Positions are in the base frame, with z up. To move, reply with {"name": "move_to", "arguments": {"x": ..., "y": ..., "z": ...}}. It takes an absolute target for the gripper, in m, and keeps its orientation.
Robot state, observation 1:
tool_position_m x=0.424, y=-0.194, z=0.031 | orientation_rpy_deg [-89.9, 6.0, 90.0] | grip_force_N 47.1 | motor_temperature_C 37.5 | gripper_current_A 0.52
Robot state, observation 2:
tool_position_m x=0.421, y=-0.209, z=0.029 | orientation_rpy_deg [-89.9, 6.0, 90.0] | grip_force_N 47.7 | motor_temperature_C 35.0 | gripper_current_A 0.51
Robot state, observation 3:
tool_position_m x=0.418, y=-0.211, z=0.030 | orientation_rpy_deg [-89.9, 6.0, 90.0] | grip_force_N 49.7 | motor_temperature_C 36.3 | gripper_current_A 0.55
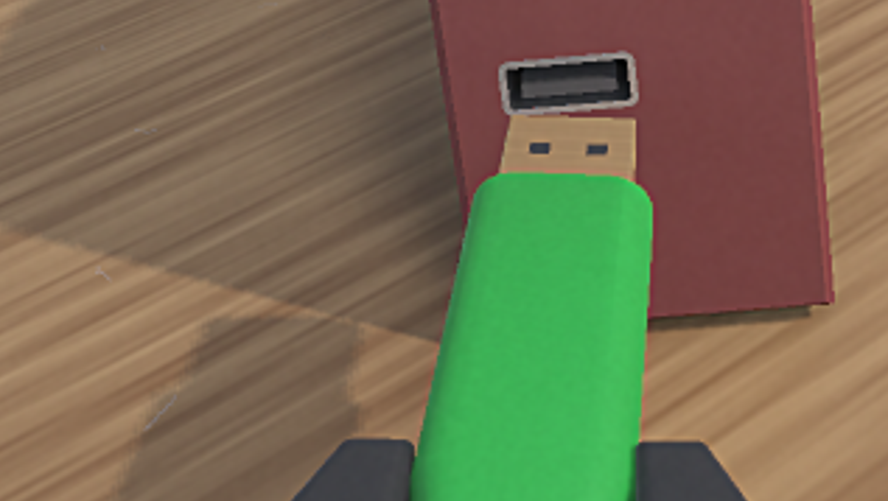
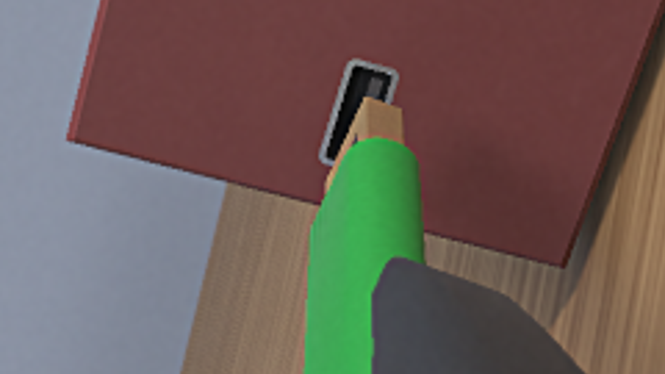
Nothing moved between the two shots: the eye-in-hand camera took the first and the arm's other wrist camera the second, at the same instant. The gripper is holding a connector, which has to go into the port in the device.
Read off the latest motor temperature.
36.3 C

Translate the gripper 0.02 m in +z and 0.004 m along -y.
{"name": "move_to", "arguments": {"x": 0.418, "y": -0.215, "z": 0.050}}
